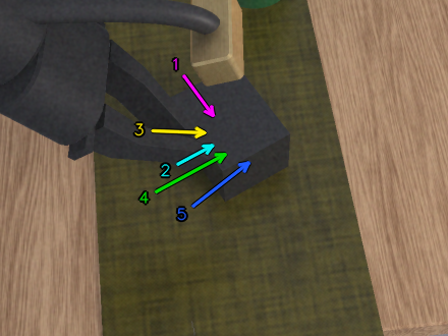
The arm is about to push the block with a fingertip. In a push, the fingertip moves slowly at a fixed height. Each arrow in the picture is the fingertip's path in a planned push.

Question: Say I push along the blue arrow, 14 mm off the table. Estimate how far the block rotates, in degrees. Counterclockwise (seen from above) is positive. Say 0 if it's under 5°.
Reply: 37
